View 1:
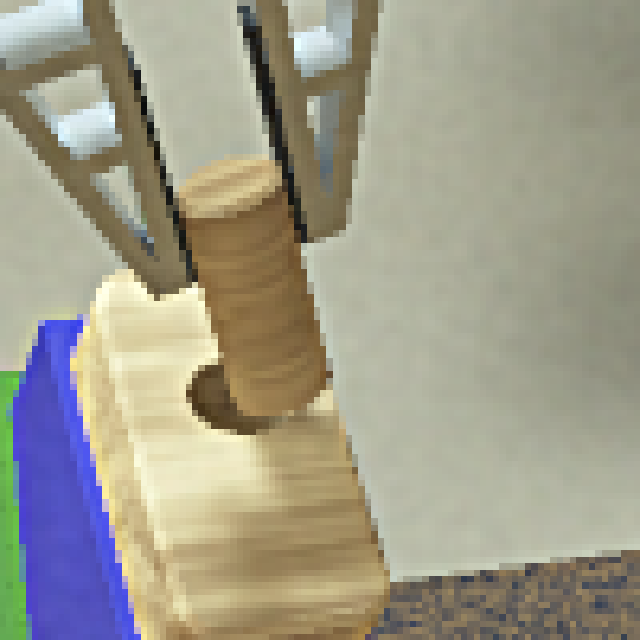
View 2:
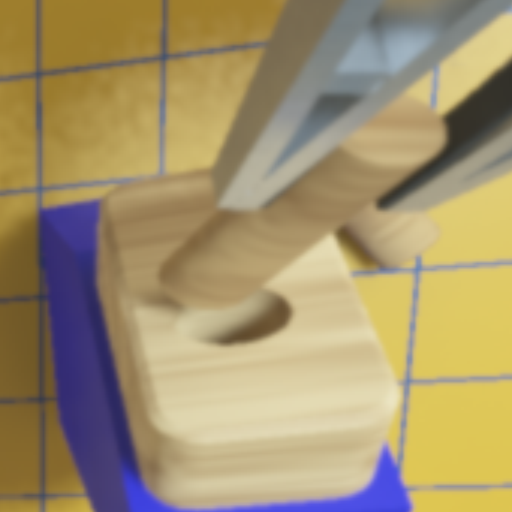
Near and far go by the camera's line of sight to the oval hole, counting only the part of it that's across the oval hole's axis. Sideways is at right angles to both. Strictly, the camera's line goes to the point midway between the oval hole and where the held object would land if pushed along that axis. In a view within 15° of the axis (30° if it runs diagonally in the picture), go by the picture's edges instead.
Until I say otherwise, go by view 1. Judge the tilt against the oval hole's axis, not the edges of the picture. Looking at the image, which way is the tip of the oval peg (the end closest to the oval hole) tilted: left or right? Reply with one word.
right
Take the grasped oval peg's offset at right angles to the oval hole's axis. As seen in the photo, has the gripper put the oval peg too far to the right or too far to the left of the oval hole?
It has put it too far to the right.
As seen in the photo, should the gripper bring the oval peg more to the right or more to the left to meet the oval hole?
It should bring it more to the left.
